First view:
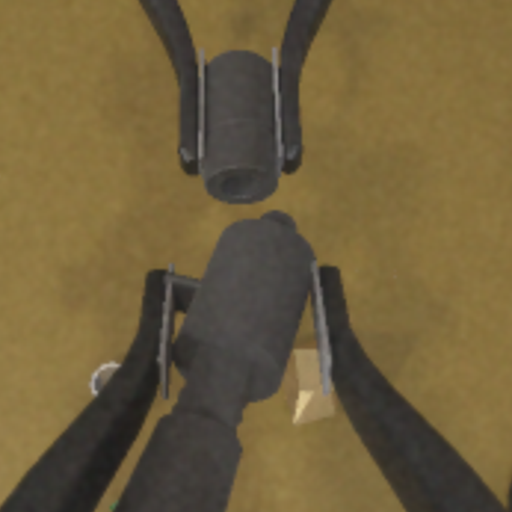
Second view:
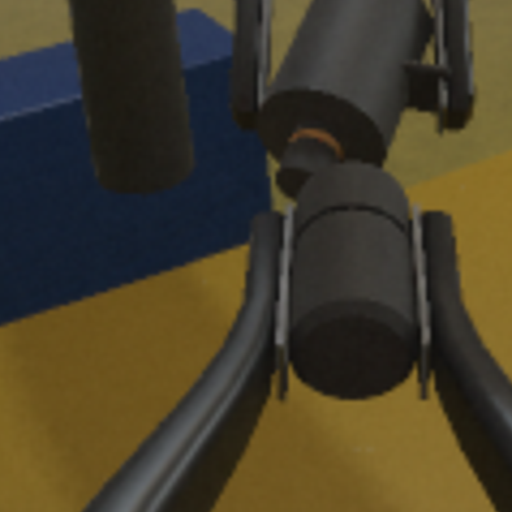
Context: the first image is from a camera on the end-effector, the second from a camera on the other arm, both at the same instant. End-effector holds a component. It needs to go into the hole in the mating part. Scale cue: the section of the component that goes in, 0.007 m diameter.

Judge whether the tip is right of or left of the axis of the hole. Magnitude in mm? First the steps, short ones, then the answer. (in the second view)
Tip at (300, 186), hole at (352, 208)
Gap along the axis ≈ 7.4 mm
Pushed straight in, it lands at (298, 218)
Its miss has a component of 53.9 px left
Scale that way ≈ 8.25 px/mm
Offset = 53.9 / 8.25 = 6.5 mm
Answer: 6.5 mm left
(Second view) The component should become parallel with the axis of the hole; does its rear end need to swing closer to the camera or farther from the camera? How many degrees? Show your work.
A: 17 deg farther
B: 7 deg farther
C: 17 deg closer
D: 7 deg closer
Tip at (300, 186)
30 mm back along its center line: (365, 33)
If it were straight, that would be at (307, 79)
The difference has a component of 54.5 px closer to the camera
At about 6.2 px/mm, that's 54.5 / 6.2 = 8.8 mm
Its rear end leans asin(8.8 / 30) = 17° that way, so its tip points farther from the camera
Answer: A
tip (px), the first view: (278, 224)
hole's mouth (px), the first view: (241, 186)
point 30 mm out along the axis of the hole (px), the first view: (244, 338)
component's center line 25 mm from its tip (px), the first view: (241, 326)
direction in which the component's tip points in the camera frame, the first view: [0.28, -0.60, 0.75]
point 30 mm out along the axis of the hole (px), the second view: (351, 93)
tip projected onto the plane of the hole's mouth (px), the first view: (276, 189)
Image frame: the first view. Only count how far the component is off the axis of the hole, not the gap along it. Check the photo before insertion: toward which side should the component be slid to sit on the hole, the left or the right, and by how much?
The left, 6.6 mm
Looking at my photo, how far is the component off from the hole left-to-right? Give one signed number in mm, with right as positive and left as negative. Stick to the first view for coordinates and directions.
+6.6 mm
